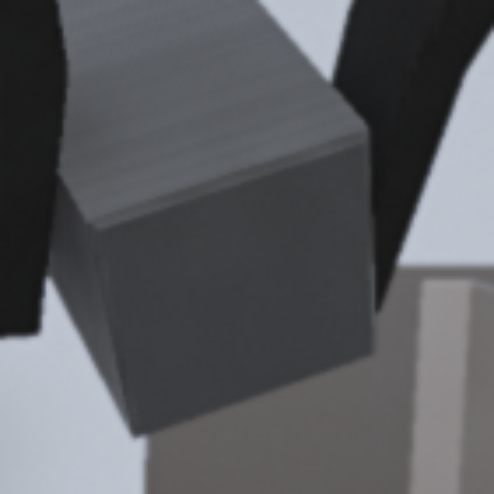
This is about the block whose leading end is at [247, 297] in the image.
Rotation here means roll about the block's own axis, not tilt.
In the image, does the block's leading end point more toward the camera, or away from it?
toward
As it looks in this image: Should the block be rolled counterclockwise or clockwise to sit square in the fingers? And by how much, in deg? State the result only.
clockwise, 17 degrees
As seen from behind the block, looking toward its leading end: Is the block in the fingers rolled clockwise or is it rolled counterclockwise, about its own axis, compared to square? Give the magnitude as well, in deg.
clockwise, 17 degrees
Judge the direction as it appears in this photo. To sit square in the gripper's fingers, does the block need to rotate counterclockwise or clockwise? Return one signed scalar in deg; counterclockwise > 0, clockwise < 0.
-17
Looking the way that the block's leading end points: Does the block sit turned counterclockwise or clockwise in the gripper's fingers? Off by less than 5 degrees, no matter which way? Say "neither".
clockwise
